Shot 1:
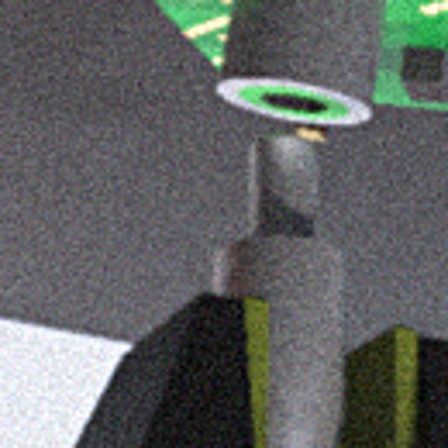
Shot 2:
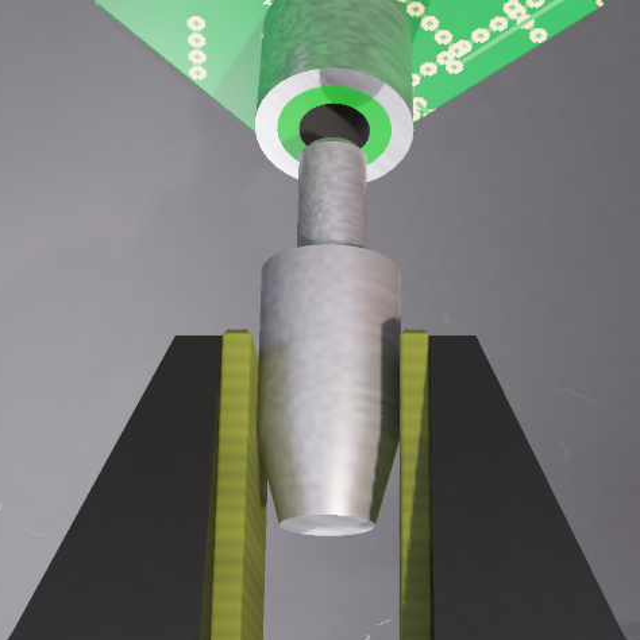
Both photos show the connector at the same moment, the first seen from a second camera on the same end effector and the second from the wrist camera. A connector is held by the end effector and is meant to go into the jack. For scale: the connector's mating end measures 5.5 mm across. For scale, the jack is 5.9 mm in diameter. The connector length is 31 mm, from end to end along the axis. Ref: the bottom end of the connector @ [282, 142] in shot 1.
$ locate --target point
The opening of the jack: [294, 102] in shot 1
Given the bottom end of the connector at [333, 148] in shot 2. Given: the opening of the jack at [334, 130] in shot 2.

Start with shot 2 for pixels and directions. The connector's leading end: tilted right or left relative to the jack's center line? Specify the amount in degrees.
left, 1°

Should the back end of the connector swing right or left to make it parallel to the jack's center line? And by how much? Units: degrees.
left, 1°

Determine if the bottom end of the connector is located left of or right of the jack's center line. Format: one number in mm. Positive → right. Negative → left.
0

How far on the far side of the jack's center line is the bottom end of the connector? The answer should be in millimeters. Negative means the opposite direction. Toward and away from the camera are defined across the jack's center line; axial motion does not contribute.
-1

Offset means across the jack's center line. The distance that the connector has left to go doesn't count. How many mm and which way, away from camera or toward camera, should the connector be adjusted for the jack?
1 mm away from the camera.

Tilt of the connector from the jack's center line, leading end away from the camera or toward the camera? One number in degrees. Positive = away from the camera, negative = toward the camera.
-18
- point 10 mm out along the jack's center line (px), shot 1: [275, 218]
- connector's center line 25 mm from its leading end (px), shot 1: [278, 425]
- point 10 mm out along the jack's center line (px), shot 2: [331, 217]
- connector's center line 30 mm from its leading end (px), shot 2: [327, 509]
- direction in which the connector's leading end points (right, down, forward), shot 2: [0.00, -0.95, 0.31]
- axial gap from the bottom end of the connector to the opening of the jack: 3 mm
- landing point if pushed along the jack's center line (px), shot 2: [333, 120]
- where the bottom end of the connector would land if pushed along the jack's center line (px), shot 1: [288, 104]

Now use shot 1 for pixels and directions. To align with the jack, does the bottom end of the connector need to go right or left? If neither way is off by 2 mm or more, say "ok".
ok
